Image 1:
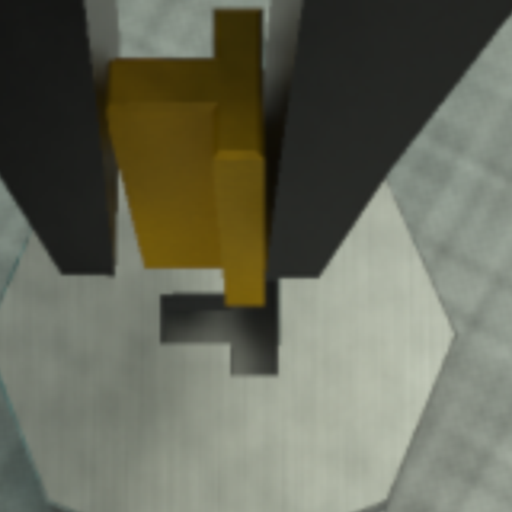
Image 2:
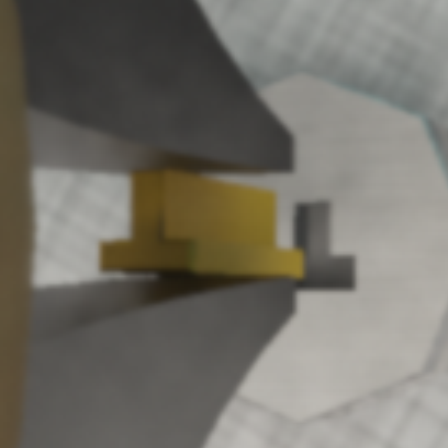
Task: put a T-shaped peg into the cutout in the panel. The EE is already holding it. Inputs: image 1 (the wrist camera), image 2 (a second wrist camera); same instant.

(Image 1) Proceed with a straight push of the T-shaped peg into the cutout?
Yes. It's lined up and straight, so guide it straight in.
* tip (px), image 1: (204, 249)
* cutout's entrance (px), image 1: (219, 318)
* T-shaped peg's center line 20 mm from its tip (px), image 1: (192, 153)
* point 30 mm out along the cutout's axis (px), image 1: (205, 202)
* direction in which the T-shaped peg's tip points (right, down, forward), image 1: [0.05, 0.13, 0.99]
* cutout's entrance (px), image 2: (312, 246)
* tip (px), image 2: (263, 235)
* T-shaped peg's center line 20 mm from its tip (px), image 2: (192, 226)
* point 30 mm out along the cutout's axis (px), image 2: (221, 235)
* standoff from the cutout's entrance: 18.5 mm
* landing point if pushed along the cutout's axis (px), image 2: (315, 242)
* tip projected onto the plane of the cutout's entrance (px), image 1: (213, 314)
